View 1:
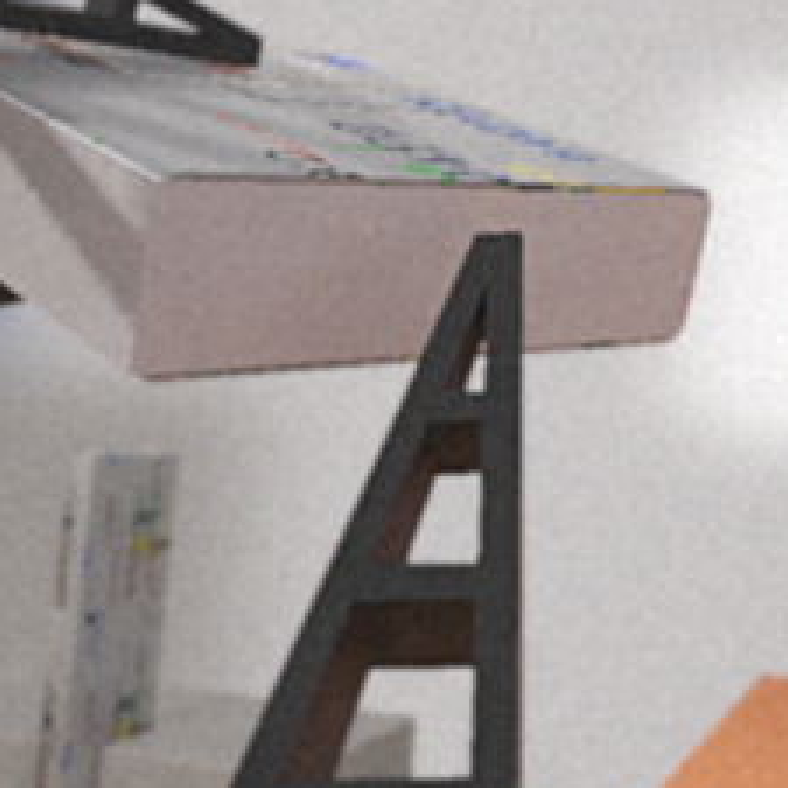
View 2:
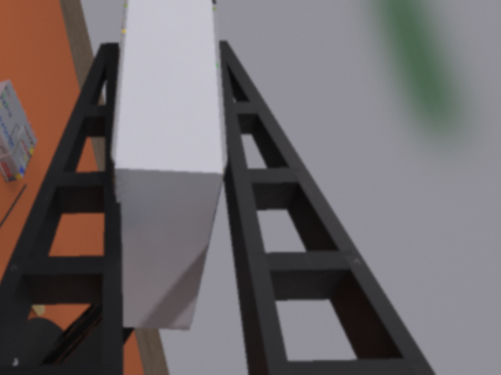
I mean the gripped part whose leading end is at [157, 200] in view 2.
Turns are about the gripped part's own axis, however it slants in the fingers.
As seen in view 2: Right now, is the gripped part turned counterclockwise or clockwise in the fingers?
Clockwise
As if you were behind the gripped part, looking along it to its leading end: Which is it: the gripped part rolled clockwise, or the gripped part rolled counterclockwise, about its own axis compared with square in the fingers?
Clockwise
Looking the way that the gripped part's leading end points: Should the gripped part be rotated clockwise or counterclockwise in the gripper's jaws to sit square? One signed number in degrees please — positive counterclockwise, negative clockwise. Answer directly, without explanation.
4
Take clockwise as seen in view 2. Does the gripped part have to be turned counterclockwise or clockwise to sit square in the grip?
Counterclockwise
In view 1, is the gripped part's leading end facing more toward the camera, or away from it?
Toward
